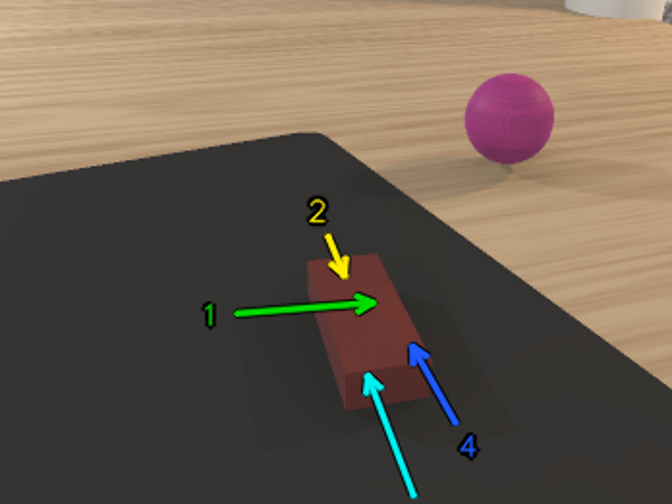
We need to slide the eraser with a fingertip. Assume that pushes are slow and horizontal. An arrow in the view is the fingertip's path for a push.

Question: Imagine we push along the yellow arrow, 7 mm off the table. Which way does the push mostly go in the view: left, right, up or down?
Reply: down

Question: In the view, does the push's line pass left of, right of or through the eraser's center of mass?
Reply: Through it

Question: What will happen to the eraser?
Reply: It slides along with almost no turn.
